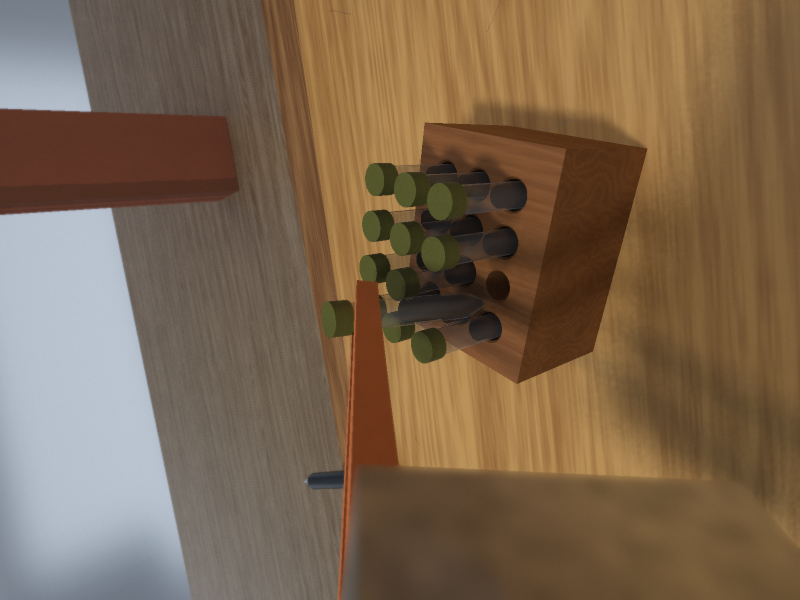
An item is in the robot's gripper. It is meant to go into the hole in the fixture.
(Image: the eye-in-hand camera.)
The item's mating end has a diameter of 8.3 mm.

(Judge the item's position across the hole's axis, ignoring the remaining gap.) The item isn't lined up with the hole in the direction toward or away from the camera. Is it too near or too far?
Too far
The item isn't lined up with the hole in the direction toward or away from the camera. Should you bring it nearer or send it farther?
Nearer
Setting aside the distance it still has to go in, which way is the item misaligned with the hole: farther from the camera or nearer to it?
Farther
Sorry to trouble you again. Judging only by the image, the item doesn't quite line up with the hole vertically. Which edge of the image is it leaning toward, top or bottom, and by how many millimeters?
Bottom, 4 mm
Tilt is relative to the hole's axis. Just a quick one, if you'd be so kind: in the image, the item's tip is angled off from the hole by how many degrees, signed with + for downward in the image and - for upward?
+6.7°
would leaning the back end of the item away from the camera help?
no
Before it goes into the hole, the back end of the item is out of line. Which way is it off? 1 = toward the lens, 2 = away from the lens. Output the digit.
2
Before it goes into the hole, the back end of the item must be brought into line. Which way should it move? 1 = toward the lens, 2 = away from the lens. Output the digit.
1
